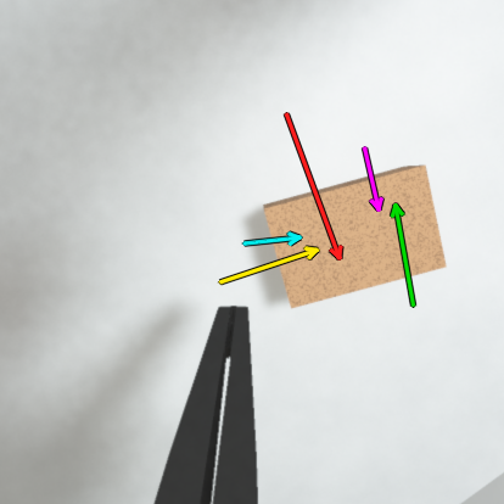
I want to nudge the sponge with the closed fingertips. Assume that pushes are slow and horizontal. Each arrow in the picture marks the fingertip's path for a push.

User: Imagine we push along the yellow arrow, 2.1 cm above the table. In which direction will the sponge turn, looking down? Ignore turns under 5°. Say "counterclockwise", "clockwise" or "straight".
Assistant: straight
